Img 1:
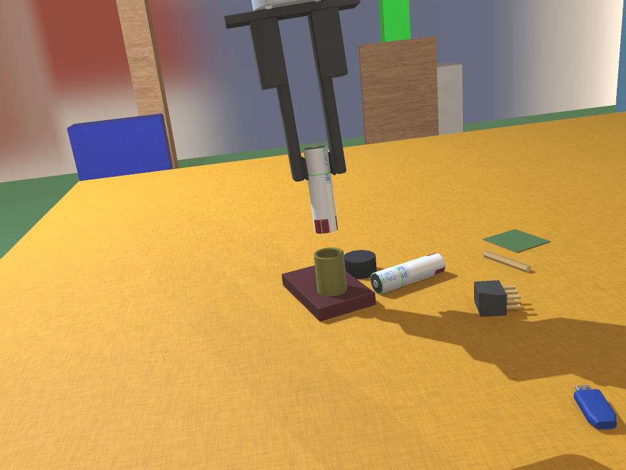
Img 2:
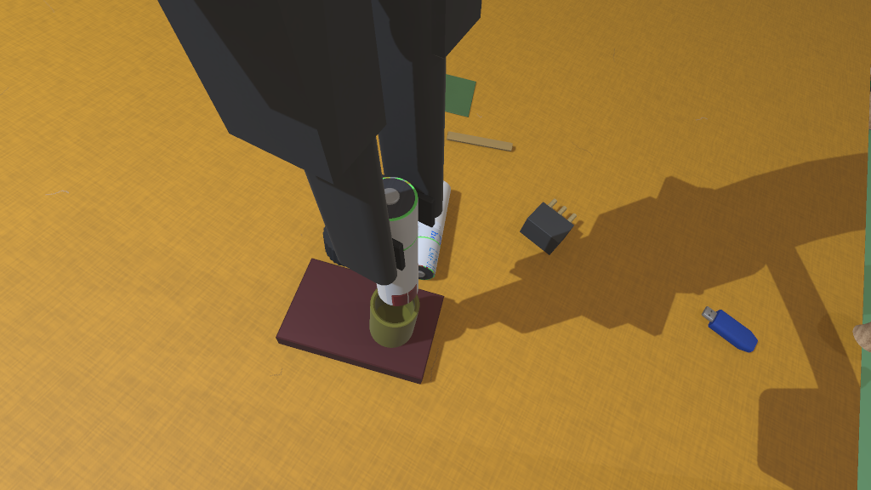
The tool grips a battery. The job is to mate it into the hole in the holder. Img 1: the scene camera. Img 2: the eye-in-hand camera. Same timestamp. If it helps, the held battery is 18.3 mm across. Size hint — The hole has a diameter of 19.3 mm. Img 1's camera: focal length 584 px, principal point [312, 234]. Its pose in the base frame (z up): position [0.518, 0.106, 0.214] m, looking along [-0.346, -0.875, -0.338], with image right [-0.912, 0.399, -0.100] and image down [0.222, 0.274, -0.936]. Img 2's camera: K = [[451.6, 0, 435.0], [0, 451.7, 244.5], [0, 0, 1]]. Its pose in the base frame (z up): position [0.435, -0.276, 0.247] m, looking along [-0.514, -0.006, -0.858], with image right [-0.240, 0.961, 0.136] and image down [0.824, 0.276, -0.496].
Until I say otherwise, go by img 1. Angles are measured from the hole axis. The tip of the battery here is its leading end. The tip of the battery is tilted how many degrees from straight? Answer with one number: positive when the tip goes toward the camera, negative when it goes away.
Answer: +6°

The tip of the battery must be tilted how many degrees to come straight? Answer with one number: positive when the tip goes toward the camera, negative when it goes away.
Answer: -6°

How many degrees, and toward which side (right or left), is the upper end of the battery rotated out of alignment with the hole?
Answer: 2° to the left

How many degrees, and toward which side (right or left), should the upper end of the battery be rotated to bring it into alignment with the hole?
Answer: 2° to the right
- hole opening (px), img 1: [328, 252]
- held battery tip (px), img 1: [326, 230]
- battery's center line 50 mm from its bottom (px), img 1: [317, 167]
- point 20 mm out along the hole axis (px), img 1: [326, 229]
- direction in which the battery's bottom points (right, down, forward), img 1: [0.14, 0.96, 0.23]
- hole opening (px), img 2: [395, 303]
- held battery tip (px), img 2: [397, 287]
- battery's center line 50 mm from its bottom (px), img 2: [392, 223]
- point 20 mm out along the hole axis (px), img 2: [397, 286]
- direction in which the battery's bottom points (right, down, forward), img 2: [-0.03, 0.53, 0.85]
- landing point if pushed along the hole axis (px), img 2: [395, 303]
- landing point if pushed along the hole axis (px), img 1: [328, 252]
